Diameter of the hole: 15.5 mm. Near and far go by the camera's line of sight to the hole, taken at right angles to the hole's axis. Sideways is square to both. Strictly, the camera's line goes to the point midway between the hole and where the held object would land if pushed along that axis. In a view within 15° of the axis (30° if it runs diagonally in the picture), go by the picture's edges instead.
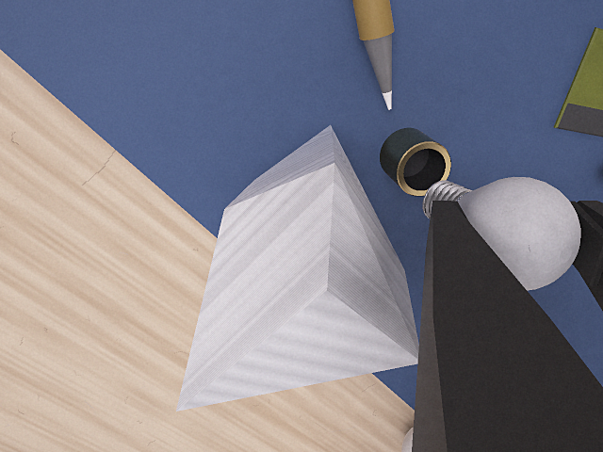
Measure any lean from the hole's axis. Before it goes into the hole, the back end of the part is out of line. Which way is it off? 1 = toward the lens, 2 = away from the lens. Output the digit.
2
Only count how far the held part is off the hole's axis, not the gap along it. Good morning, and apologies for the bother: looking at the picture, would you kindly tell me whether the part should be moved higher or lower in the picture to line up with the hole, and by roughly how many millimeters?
Higher, by 5 mm
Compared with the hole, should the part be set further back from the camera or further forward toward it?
Further forward
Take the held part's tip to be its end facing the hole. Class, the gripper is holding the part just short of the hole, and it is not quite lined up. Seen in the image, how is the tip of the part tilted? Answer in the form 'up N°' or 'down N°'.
down 13°
